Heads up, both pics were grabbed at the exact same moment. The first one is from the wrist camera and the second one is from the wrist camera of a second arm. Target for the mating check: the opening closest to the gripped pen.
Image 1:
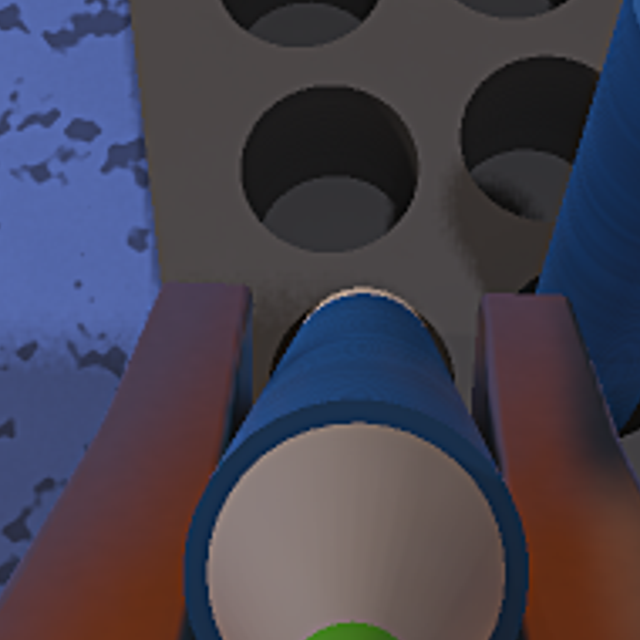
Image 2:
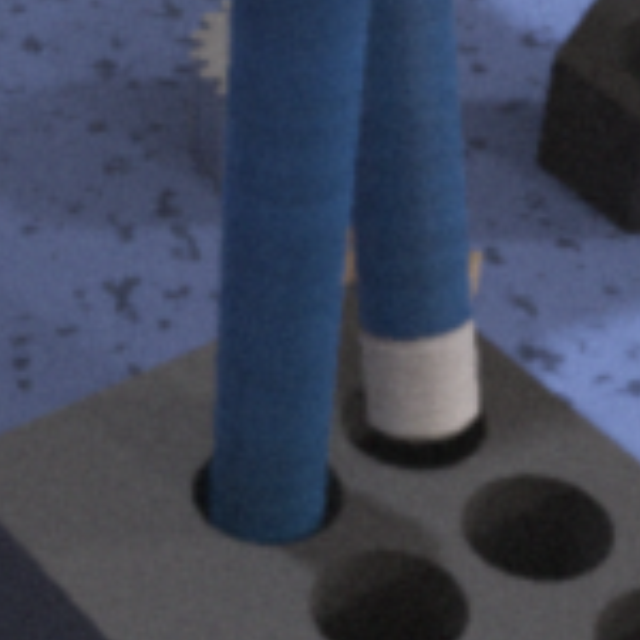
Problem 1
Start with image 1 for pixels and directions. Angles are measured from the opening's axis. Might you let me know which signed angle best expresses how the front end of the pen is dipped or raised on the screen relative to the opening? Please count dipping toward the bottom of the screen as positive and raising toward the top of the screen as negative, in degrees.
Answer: -18.4°
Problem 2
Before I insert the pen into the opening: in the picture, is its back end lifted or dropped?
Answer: Dropped
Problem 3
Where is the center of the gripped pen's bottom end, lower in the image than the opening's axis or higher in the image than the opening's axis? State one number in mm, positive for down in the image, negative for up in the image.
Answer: -2
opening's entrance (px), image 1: (361, 383)
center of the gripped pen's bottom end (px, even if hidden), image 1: (363, 356)
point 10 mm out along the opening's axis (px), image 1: (361, 348)
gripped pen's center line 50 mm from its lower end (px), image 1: (360, 439)
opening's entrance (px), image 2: (414, 421)
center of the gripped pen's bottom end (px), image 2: (423, 421)
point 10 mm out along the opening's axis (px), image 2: (425, 334)
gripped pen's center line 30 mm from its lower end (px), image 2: (398, 93)
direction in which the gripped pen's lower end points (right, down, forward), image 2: [0.11, 0.86, 0.50]
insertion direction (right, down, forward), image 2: [-0.04, 0.69, 0.72]
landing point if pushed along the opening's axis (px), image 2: (422, 432)
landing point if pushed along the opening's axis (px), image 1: (363, 360)
